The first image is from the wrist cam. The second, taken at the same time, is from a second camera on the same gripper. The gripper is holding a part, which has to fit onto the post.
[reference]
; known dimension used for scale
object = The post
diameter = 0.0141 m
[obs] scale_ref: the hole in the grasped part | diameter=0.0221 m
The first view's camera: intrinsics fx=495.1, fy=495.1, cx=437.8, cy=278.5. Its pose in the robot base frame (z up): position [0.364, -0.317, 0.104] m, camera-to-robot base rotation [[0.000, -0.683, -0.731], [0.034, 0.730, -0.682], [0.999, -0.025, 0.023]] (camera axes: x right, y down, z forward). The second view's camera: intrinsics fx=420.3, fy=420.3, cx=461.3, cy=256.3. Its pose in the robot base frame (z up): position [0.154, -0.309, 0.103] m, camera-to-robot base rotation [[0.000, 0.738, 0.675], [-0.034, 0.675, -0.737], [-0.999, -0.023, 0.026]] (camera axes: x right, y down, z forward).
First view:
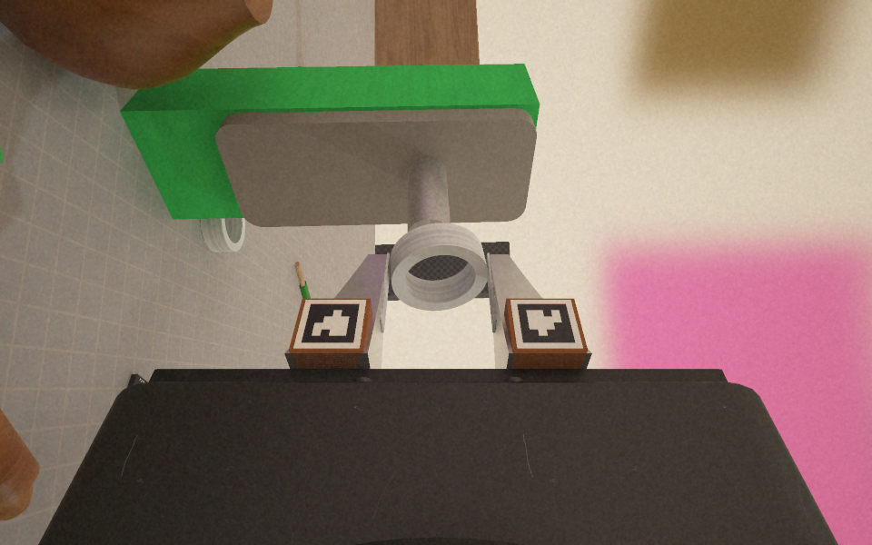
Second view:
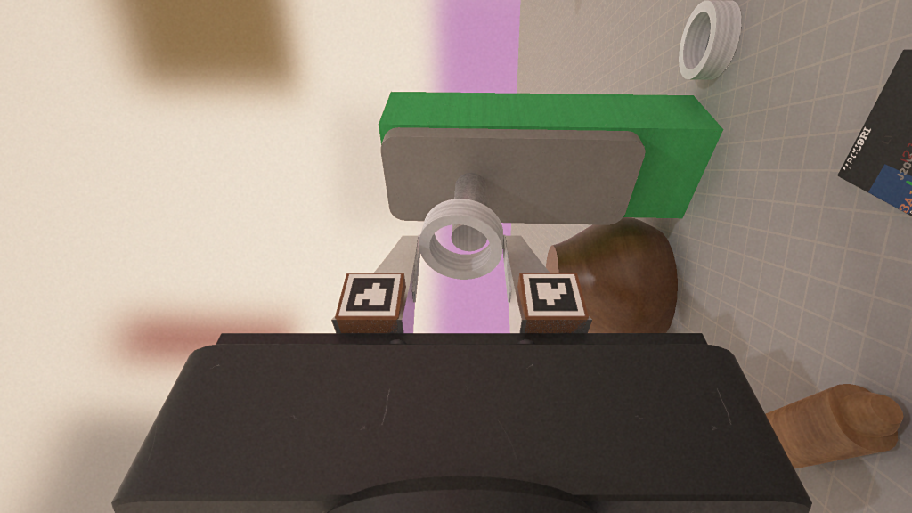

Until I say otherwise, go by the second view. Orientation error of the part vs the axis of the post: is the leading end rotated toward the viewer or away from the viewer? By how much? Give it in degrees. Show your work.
If it were straight, the part would be seen about 40° from end-on
It's seen about 39° from end-on
Its tail end leans 40 - 39 = 1° toward the viewer, so its leading end points away from the viewer
Final answer: away, 1°
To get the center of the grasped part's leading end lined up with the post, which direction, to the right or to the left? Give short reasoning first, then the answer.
Leading end at (463, 232), post at (469, 238)
Gap along the axis ≈ 3.4 mm
Pushed straight on, it lands at (463, 226)
Its miss has a component of 6.2 px to the left
Scale that way ≈ 2.6 px/mm
Offset = 6.2 / 2.6 = 2.4 mm
Final answer: right
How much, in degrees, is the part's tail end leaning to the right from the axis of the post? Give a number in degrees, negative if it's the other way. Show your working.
Leading end at (463, 232)
10 mm back along its center line: (460, 249)
If it were straight, that would be at (462, 250)
The difference has a component of 2.2 px to the left
At about 2.81 px/mm, that's 2.2 / 2.81 = 0.8 mm
Its tail end leans asin(0.8 / 10) = 5° that way, so its leading end points to the right
Final answer: -5
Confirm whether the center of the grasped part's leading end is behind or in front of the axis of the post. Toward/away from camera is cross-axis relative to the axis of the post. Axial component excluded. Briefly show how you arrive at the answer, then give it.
The second view: leading end at (463, 232), post at (469, 238)
The first view: leading end at (436, 257), post at (429, 236)
Let g be the gap along the axis, d the offset away from the second view's camera, and s the offset to the right in the second view
s ≈ -2.4 mm
In the second view it looks -2.2 mm out along the axis: 0.66 g + 0.75 d + 0.01 s = -2.2
In the first view it looks 6.8 mm out along the axis: 0.65 g - 0.76 d - 0.03 s = 6.8
Solving: g = 3.4 mm, d = -5.9 mm
Final answer: in front
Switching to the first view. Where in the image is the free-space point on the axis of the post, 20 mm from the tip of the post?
(430, 281)
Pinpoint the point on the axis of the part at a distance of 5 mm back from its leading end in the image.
(438, 268)
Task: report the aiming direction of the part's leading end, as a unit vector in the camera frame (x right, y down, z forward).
[-0.11, -0.74, 0.67]
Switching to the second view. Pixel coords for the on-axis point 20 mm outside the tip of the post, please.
(467, 275)
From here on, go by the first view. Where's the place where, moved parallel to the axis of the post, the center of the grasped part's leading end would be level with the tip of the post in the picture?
(436, 250)
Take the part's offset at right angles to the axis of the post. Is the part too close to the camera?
No.
